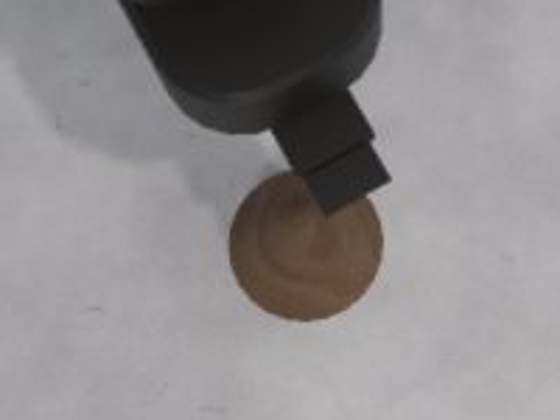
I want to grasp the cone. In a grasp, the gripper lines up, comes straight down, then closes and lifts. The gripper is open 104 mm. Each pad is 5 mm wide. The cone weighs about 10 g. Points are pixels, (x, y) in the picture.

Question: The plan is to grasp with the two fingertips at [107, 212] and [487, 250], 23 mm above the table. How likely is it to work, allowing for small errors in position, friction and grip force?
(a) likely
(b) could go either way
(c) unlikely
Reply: b
